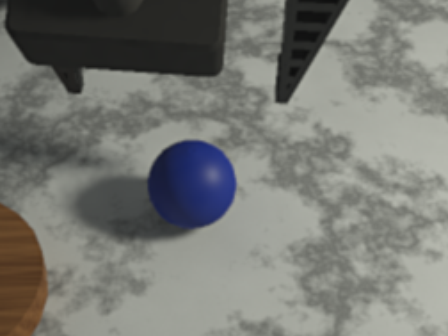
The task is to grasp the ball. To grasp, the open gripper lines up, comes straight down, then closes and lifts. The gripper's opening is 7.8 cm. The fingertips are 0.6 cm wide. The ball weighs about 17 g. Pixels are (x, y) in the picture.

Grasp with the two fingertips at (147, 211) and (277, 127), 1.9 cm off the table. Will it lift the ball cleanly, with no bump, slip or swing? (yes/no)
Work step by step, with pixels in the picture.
Way in: clear.
The fingers overlap it by 1.9 cm from their tips.
Width at the pads: 3.7 cm
Once gripped, the pads press on it head-on.
Weight: about 17 g
Center of mass: (192, 184), 0.1 cm horizontally from the middle of where it's gripped
The pads can hold that.
Answer: yes
